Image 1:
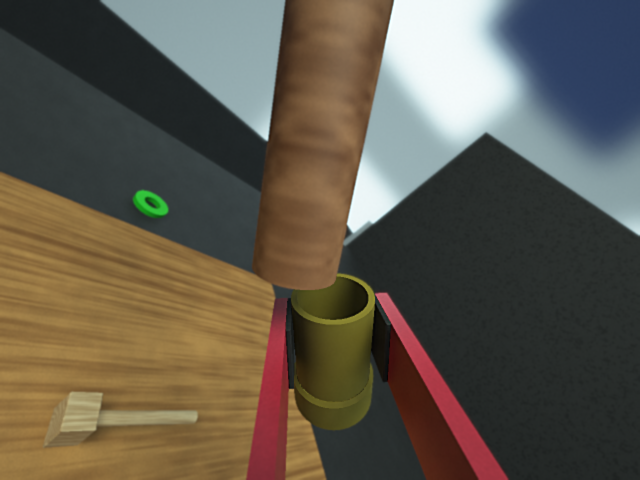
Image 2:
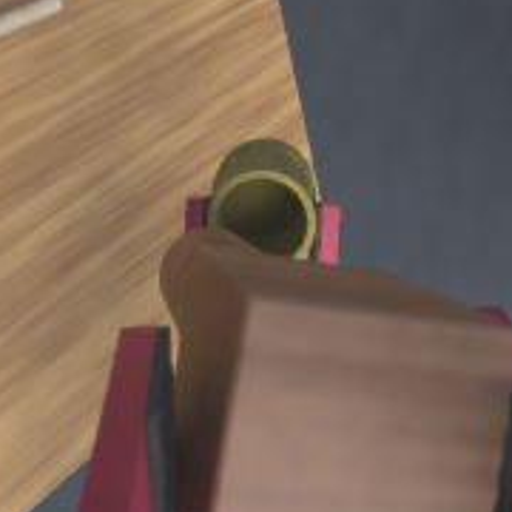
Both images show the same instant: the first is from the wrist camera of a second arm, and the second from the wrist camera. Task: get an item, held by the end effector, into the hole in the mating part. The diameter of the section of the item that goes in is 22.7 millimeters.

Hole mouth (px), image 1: [332, 295]
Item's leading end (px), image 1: [294, 270]
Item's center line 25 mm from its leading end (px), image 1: [310, 177]
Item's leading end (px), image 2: [208, 276]
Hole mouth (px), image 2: [261, 223]
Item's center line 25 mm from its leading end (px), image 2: [225, 296]
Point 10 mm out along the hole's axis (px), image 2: [260, 234]
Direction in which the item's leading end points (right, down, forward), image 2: [-0.23, 0.00, 0.97]
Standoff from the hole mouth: 15.9 mm
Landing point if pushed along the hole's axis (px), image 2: [213, 256]
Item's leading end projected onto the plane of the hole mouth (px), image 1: [297, 316]
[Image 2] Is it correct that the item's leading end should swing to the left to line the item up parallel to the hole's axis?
No
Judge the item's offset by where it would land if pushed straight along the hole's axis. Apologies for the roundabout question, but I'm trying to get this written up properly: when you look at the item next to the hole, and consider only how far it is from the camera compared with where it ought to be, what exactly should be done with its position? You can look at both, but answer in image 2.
Move it closer to the camera
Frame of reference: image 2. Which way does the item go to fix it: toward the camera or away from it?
Toward the camera, 10.4 mm.
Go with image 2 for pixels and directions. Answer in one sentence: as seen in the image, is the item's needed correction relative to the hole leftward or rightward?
Its needed correction is rightward.
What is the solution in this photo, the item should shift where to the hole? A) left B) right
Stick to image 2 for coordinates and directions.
B
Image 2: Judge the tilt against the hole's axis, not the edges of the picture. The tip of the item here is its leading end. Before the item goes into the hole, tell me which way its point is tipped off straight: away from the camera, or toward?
Away
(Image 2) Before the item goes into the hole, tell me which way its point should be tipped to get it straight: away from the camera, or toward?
Toward
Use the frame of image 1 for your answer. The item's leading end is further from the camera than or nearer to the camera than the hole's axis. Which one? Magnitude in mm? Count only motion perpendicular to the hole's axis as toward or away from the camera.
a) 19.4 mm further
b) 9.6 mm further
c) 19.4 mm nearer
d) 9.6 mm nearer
d
